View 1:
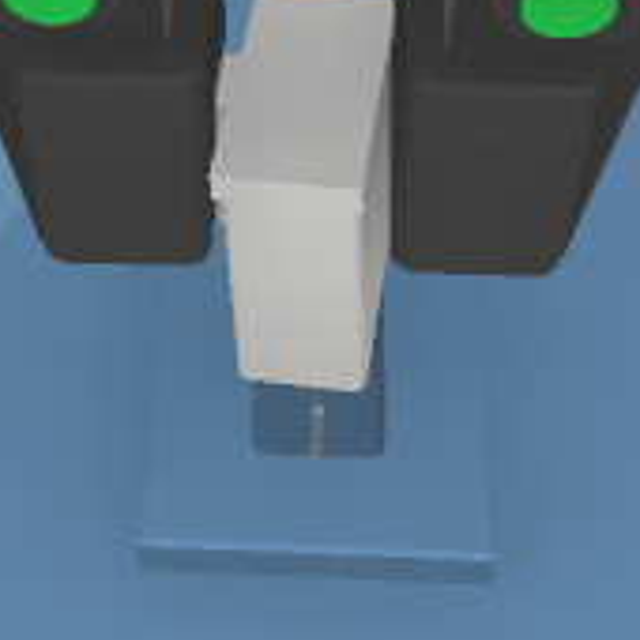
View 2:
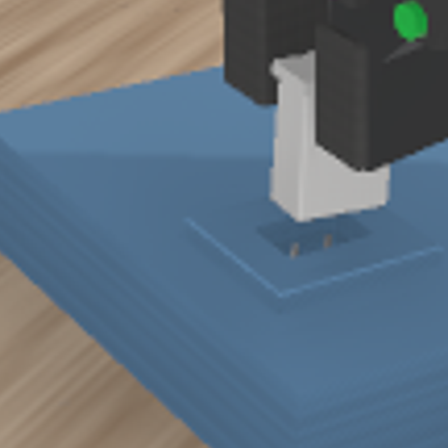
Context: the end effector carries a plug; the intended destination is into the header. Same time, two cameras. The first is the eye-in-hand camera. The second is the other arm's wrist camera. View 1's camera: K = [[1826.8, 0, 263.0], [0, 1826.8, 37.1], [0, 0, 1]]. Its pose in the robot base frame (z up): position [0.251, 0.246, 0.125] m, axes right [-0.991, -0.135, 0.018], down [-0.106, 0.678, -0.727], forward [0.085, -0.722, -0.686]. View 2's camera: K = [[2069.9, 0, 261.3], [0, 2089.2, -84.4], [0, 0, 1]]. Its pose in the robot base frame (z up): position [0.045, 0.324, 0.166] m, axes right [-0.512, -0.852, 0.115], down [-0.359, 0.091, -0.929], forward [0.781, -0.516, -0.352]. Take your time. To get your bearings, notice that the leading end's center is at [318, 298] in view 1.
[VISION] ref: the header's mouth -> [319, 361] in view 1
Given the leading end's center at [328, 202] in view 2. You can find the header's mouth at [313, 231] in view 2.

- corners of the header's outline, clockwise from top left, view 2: [251, 228], [336, 205], [375, 233], [289, 258]
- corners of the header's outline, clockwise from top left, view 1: [259, 271], [383, 276], [386, 459], [250, 453]
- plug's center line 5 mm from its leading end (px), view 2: [331, 169]
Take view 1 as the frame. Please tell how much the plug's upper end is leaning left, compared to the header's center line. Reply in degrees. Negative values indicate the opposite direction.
4
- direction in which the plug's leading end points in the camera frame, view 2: [-0.07, 0.95, 0.30]
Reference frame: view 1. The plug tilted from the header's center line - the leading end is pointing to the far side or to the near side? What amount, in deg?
1 deg to the far side
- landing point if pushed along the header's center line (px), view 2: [324, 226]
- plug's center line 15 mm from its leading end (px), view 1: [310, 150]
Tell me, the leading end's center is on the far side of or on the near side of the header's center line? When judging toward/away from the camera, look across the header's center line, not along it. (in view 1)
far side
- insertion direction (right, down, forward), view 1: [-0.02, 0.73, 0.69]
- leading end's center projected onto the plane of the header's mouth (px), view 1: [315, 334]
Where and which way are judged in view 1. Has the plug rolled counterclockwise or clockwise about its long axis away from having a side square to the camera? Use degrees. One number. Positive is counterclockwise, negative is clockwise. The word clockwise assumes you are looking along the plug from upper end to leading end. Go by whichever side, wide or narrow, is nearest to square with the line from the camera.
-11
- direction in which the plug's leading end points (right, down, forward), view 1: [0.05, 0.72, 0.69]
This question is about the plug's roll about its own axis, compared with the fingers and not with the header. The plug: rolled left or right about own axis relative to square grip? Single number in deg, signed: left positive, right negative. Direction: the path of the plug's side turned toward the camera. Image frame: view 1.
8
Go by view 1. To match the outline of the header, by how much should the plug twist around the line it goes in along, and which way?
Anticlockwise, 8°.
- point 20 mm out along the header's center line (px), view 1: [332, 165]
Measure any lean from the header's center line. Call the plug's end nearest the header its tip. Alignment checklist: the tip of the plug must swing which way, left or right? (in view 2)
left
